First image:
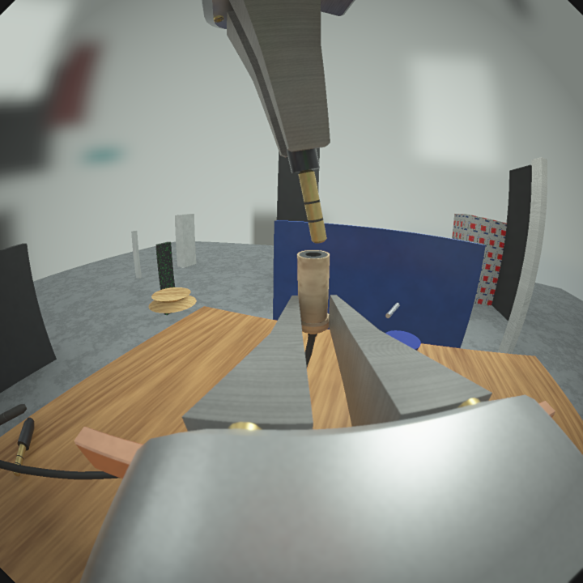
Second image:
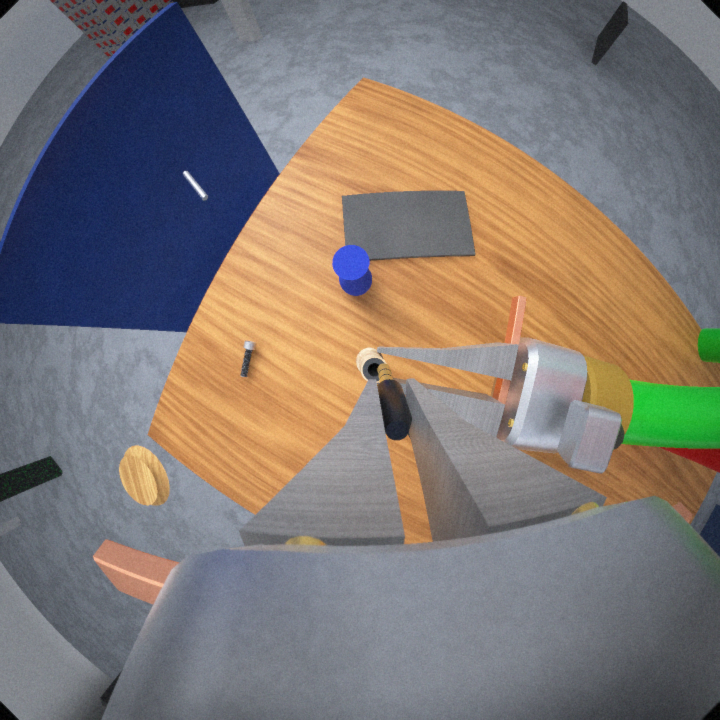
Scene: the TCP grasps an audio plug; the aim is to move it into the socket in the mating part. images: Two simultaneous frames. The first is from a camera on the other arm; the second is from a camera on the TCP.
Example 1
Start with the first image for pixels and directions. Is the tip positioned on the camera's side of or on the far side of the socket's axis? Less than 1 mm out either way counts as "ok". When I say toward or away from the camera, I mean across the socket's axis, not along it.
camera's side
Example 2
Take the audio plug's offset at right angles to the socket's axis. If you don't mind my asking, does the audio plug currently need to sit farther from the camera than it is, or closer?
farther
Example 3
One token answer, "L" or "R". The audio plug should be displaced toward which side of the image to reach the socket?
L
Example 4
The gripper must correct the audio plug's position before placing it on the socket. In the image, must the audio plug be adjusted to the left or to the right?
To the left
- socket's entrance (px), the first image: x=313, y=254
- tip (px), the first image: x=319, y=241
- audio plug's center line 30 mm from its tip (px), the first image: x=305, y=170
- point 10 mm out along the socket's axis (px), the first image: x=313, y=232
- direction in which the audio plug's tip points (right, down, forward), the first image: [0.20, 0.89, 0.41]
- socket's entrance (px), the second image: x=374, y=369
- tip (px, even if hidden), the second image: x=383, y=368
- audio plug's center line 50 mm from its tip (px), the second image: x=394, y=414
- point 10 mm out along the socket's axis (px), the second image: x=376, y=372
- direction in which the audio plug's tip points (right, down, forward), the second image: [0.00, -0.29, 0.96]
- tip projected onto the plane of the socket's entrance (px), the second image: x=382, y=366
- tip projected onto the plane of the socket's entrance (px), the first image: x=319, y=256
